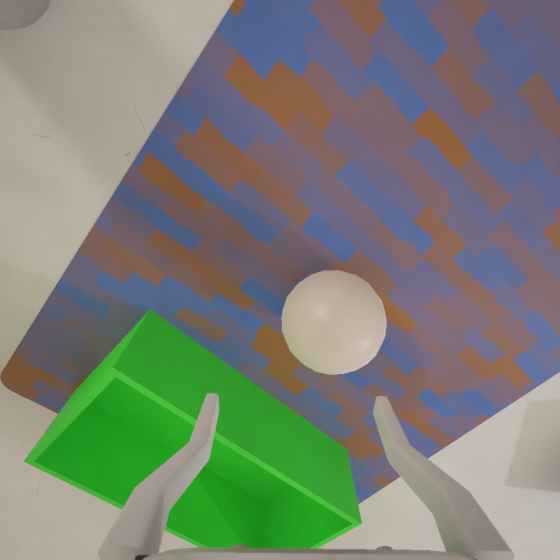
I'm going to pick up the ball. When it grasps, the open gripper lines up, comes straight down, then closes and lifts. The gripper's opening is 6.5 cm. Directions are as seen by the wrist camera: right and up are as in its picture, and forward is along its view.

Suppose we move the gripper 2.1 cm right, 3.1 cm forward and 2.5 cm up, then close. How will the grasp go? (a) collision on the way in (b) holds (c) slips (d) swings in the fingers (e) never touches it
b

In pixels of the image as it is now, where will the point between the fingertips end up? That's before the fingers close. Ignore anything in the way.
(334, 333)

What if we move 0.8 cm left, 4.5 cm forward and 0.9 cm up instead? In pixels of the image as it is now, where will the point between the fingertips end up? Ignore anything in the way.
(277, 358)

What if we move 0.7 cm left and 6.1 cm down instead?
(279, 550)

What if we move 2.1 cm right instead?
(346, 404)

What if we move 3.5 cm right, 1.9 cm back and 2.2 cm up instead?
(395, 361)
